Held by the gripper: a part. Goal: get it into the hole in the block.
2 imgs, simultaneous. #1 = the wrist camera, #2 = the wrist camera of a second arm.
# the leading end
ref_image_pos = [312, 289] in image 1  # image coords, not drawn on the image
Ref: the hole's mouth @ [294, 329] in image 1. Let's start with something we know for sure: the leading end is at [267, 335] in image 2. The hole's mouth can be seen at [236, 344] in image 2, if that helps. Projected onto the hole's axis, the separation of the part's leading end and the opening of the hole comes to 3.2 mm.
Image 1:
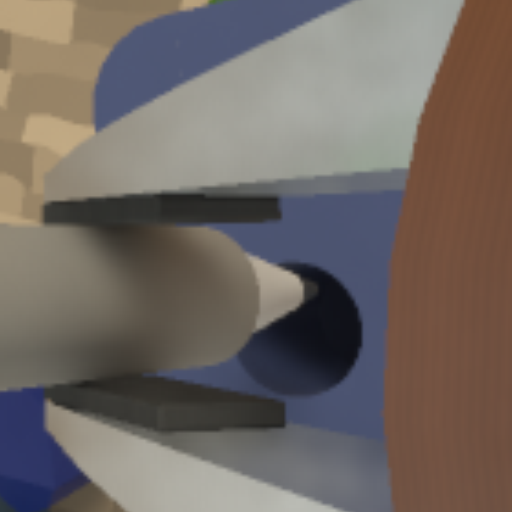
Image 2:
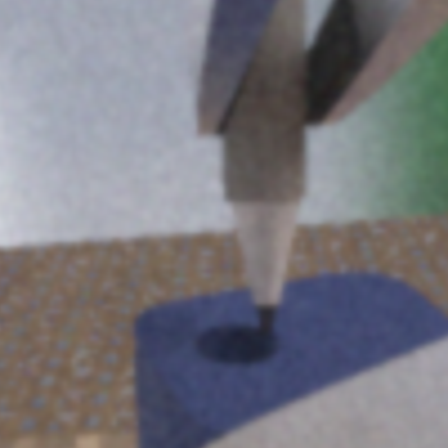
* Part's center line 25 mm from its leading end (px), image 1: [211, 295]
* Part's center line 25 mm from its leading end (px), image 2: [265, 212]
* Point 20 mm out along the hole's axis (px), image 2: [238, 254]
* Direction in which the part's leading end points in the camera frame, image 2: [0.08, 0.93, 0.35]
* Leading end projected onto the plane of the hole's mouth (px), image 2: [266, 349]
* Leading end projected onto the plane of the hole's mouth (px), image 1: [320, 288]
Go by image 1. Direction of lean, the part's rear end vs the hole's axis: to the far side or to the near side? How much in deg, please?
10° to the far side
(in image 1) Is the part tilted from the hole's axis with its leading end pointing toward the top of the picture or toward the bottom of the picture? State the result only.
Down
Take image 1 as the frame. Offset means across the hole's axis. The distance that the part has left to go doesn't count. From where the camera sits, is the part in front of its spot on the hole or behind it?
in front
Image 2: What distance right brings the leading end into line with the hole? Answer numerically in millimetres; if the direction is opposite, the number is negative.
-6.0
